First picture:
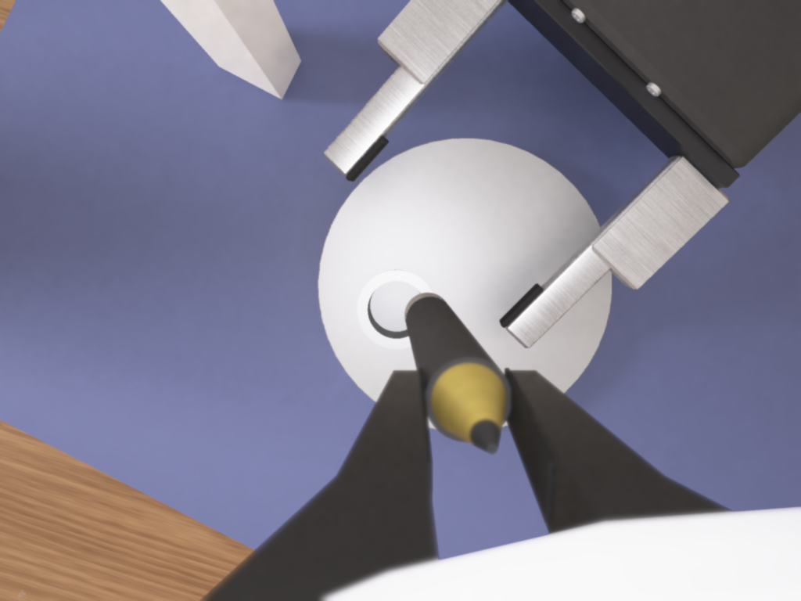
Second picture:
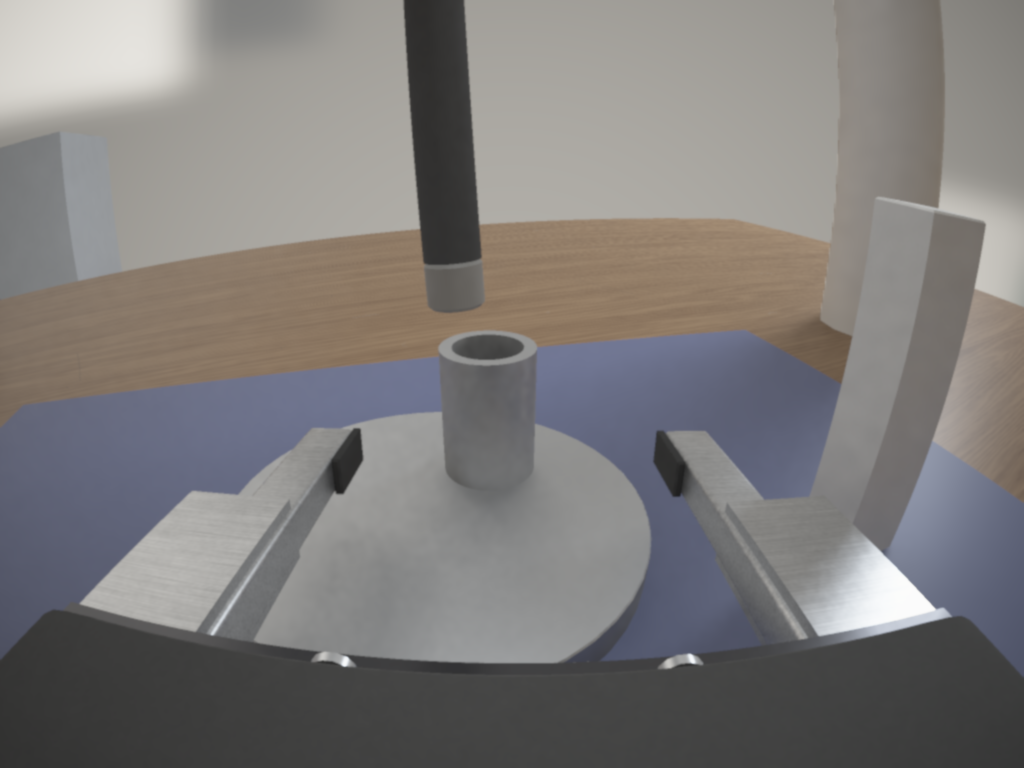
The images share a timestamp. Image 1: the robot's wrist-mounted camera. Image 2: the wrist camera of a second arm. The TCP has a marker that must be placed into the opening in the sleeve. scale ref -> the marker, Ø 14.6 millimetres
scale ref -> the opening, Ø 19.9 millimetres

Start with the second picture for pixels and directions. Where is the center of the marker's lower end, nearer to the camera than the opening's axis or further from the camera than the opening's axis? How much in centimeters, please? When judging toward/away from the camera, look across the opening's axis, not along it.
0.56 cm nearer
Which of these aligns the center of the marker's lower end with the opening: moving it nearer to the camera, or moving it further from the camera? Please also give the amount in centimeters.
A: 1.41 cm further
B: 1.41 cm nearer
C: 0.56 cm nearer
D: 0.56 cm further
D
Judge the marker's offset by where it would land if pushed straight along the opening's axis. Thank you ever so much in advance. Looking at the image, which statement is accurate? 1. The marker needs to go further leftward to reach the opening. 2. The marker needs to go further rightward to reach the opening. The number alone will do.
2
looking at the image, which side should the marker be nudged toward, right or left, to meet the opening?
right
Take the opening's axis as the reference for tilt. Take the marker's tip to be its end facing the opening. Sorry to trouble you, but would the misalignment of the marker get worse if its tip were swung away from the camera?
No
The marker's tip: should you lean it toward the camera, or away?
away
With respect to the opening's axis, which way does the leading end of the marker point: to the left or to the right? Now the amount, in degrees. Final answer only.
4° right
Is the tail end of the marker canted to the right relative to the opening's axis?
no
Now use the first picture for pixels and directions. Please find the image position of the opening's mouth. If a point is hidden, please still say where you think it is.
(396, 309)
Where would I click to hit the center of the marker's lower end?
(427, 314)
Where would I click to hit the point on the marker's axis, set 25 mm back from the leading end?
(433, 327)
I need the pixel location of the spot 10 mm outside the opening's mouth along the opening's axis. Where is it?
(396, 311)
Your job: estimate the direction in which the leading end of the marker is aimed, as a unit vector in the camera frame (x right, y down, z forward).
[-0.03, -0.12, 0.99]
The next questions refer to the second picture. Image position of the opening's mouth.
(487, 346)
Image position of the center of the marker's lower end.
(456, 306)
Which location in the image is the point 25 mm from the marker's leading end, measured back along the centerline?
(448, 208)
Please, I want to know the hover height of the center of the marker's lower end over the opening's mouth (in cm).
1.32
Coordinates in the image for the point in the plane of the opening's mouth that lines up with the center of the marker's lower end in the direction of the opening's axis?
(458, 354)
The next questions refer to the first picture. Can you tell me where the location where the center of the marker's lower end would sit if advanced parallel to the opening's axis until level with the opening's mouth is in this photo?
(425, 311)
